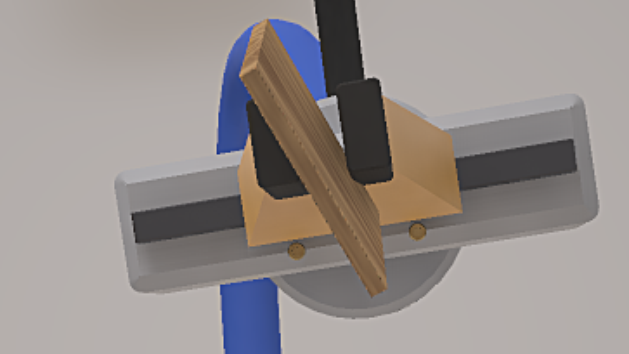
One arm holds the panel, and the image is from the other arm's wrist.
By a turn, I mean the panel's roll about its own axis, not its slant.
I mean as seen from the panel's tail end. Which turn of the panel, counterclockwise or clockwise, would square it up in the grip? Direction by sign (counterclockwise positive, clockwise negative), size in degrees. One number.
19.9
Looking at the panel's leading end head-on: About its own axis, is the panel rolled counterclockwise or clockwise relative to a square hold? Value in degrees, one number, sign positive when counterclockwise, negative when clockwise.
19.9
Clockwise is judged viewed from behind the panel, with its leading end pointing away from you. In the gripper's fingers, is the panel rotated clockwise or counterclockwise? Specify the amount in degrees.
Clockwise, 19.9°
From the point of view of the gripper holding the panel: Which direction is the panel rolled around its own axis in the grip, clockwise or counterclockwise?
Clockwise
